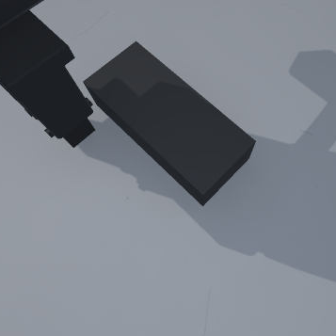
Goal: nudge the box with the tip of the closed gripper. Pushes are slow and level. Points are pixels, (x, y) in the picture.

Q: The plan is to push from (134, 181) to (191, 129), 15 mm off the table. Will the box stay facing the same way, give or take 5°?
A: No.
